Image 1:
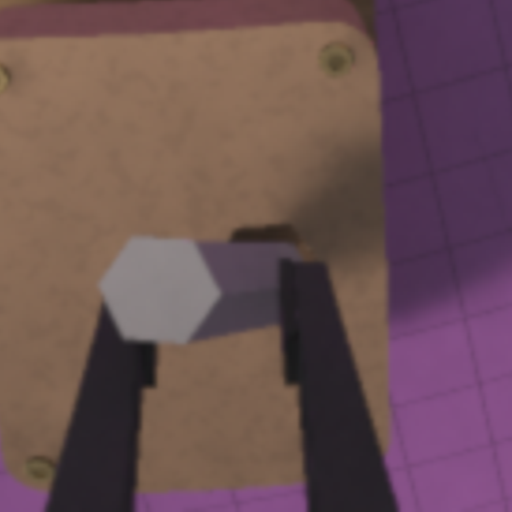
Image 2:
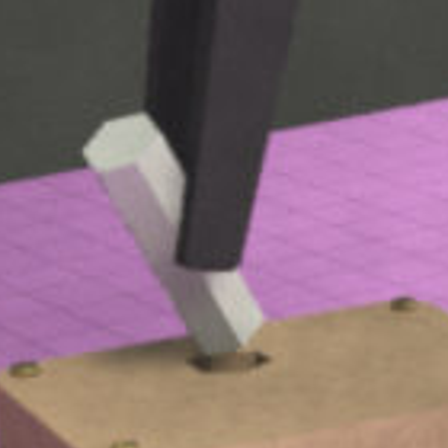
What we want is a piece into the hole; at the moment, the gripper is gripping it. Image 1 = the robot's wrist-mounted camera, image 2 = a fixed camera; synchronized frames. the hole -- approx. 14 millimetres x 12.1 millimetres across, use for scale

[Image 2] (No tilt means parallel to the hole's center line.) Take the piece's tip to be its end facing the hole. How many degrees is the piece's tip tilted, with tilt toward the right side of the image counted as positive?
20.1°

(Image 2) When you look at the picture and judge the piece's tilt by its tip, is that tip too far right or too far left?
The tip is too far right.

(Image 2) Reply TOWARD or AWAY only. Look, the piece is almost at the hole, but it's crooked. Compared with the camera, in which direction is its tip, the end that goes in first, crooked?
AWAY

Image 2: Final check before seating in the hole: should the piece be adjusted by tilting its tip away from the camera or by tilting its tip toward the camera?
It should be adjusted by tilting its tip 26.8° toward the camera.

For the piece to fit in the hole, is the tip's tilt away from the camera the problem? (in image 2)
Yes
